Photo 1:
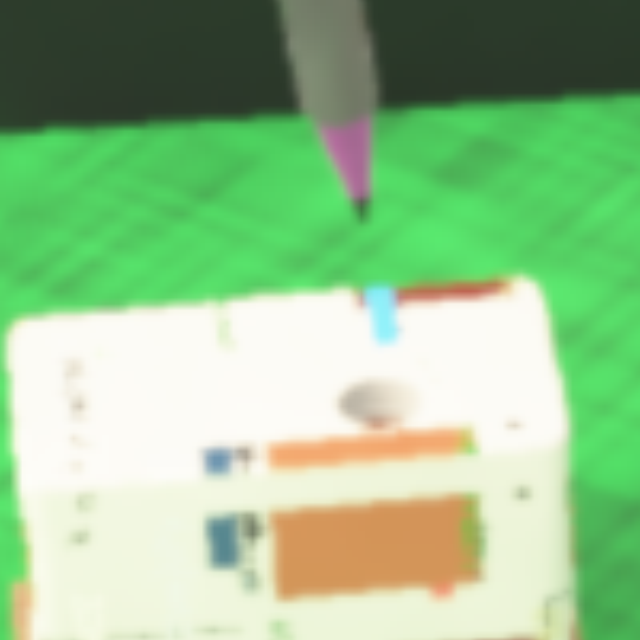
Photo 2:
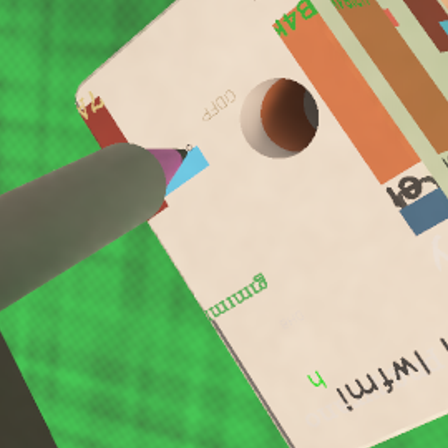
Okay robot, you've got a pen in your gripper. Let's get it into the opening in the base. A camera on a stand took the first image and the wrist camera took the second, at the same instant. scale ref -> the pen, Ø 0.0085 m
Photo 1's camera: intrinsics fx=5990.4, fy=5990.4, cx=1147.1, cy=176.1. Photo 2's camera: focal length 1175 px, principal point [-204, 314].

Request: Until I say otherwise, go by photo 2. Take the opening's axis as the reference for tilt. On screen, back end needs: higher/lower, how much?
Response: Higher, 5°
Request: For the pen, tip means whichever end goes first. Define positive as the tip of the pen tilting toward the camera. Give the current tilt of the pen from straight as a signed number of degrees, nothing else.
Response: -9
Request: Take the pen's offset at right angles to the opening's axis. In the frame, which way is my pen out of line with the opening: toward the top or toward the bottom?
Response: bottom
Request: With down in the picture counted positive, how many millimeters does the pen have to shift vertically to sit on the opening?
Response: -0.9 mm
